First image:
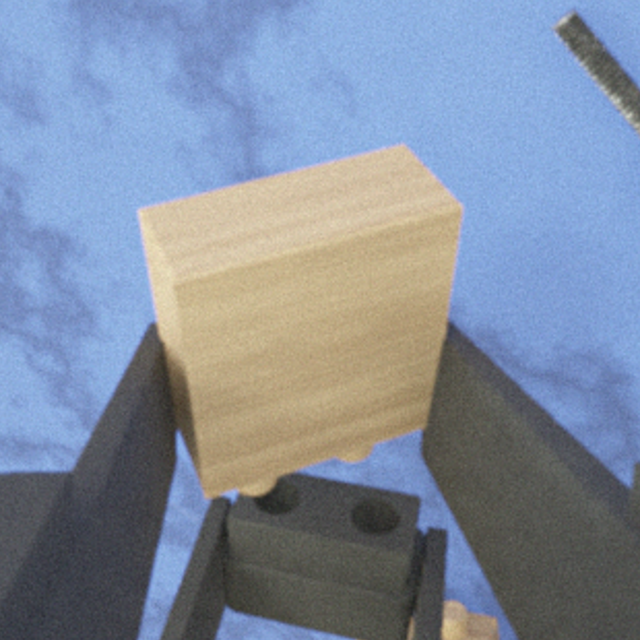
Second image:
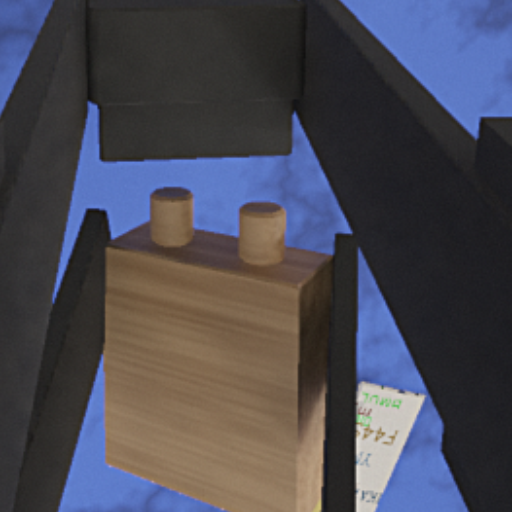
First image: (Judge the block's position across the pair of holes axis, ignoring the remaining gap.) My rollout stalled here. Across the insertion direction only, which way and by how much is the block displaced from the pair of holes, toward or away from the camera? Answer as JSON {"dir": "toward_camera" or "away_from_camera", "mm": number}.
{"dir": "away_from_camera", "mm": 0.8}
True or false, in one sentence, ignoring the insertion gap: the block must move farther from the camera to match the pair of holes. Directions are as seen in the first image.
False, it must not move farther from the camera.
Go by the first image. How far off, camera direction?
0.8 mm too far from the camera.
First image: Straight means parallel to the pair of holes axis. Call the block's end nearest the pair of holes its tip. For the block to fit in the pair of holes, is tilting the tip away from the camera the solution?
No
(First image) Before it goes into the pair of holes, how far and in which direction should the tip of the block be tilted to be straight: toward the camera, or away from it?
6° toward the camera
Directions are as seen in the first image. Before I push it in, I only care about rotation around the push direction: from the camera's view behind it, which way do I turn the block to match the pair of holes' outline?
Clockwise
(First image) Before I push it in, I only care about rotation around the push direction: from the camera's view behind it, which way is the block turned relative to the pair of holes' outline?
Counterclockwise
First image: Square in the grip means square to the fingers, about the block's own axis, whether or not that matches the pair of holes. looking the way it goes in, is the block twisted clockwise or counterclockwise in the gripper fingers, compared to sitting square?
counterclockwise
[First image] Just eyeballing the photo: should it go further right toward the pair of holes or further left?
It should go further right.
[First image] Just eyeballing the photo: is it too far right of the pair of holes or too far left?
It's too far left.
